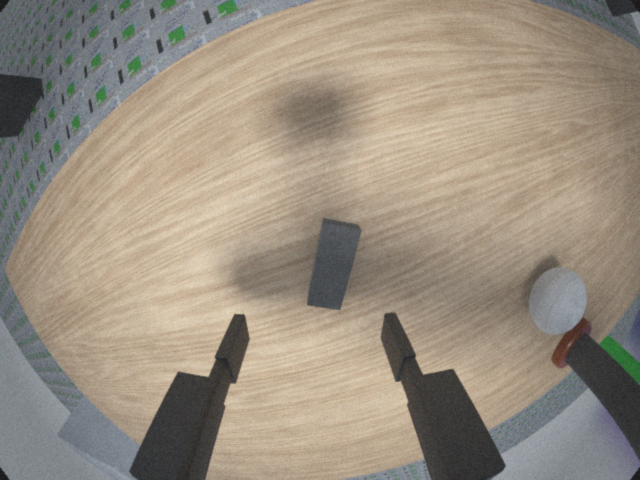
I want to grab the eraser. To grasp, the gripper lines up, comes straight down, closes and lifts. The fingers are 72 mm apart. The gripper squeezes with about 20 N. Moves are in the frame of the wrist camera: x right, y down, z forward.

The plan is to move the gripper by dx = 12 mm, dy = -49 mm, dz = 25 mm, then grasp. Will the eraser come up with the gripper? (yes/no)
yes

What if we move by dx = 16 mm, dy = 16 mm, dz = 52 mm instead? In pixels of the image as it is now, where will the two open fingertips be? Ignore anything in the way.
[289, 323] and [384, 321]

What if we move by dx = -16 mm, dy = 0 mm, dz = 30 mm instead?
[237, 310] and [347, 312]

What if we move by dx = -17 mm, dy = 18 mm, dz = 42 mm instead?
[243, 328] and [343, 329]

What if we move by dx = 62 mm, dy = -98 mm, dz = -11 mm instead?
[368, 134] and [485, 149]

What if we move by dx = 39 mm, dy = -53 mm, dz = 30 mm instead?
[321, 229] and [428, 230]

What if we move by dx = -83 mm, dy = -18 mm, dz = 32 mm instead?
[157, 278] and [244, 282]

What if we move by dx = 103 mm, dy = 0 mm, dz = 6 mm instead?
[430, 320] and [514, 305]
